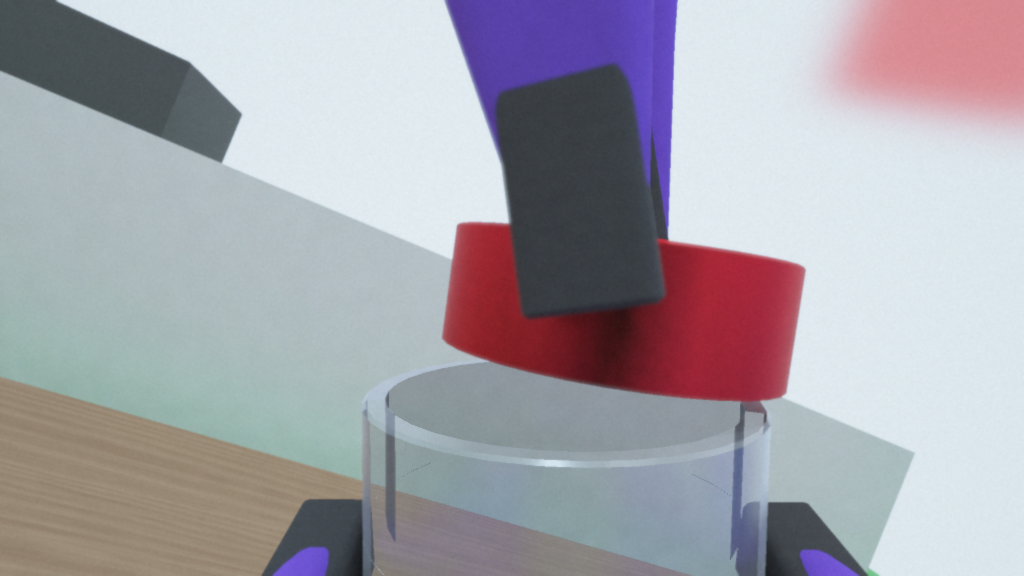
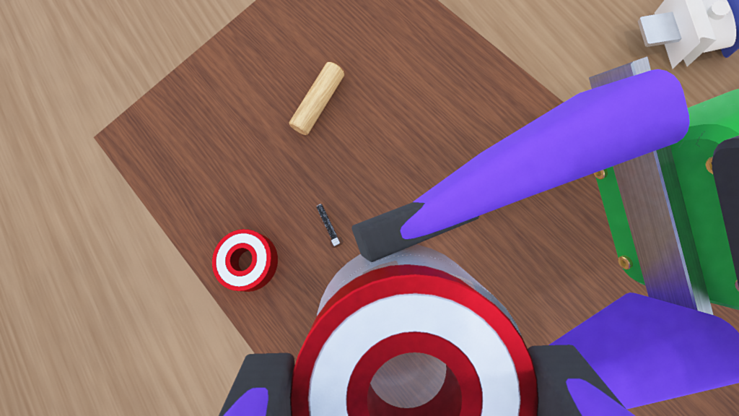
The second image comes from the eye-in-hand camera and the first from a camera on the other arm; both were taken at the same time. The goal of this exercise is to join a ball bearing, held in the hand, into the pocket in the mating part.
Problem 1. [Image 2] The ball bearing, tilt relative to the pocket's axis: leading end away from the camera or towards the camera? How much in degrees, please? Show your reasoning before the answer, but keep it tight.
If it were straight, the ball bearing would be seen about 28° from end-on
It's seen about 21° from end-on
Its back end leans 28 - 21 = 7° towards the camera, so its leading end points away from the camera
Final answer: away, 7 deg
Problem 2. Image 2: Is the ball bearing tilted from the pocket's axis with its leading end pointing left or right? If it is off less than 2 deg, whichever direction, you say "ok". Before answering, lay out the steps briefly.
Leading end at (406, 368)
10 mm back along its center line: (412, 389)
If it were straight, that would be at (415, 395)
The difference has a component of 1.2 px left
At about 5.64 px/mm, that's 1.2 / 5.64 = 0.2 mm
Its back end leans asin(0.2 / 10) = 1° that way, so its leading end points right
Final answer: ok
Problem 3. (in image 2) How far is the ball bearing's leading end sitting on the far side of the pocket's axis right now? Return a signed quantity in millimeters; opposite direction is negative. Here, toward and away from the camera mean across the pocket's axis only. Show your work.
Image 2: leading end at (406, 368), pocket at (419, 380)
Image 1: leading end at (605, 356), pocket at (560, 391)
Let g be the gap along the axis, d the offset away from image 2's camera, and s the offset to the right in image 2
s ≈ -1.8 mm
In image 2 it looks -2.9 mm out along the axis: 0.5 g + 0.86 d + 0.02 s = -2.9
In image 1 it looks 4.7 mm out along the axis: 0.97 g - 0.02 d - 0.24 s = 4.7
Solving: g = 4.3 mm, d = -5.8 mm
Final answer: -5.8
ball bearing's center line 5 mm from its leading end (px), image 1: (611, 317)
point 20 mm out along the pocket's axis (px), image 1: (562, 230)
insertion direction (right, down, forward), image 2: [-0.06, -0.10, 0.99]
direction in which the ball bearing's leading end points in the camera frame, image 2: [0.00, 0.01, 1.00]
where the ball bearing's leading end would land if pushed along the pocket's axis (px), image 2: (403, 358)
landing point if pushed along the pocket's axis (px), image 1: (605, 389)
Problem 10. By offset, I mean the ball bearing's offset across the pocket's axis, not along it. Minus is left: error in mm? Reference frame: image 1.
5.6 mm
